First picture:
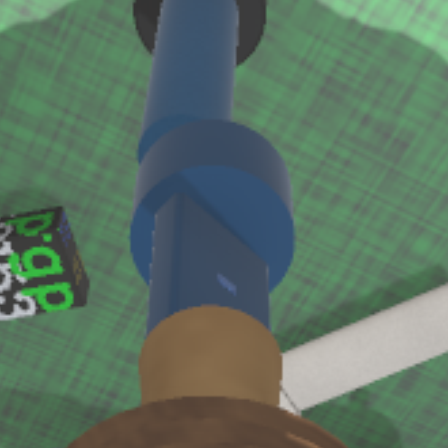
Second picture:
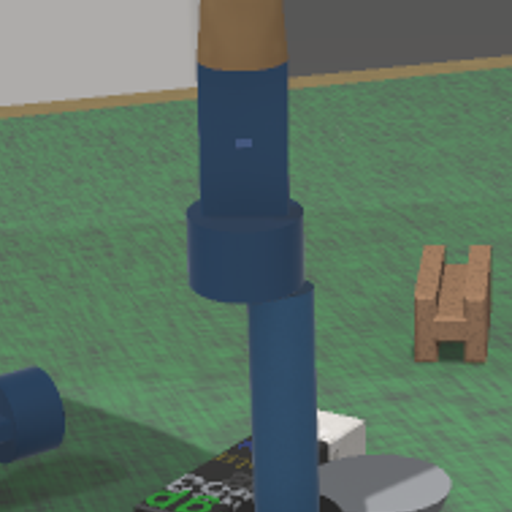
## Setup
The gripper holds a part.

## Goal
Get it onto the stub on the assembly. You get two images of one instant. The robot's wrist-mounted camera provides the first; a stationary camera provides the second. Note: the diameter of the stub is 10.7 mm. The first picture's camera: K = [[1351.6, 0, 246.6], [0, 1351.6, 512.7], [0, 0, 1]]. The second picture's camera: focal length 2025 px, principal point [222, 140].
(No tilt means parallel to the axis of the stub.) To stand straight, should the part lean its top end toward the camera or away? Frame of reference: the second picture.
away

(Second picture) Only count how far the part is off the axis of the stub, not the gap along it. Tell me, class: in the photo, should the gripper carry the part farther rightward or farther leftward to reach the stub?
It should carry it farther rightward.

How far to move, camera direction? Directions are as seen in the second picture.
0.6 mm toward the camera.

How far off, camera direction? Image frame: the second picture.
0.6 mm too far from the camera.
